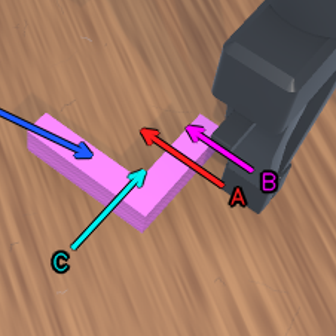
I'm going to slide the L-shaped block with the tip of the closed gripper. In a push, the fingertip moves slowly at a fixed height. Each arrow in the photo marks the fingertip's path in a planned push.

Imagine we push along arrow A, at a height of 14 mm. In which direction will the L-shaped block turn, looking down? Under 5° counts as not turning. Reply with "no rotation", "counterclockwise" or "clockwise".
counterclockwise
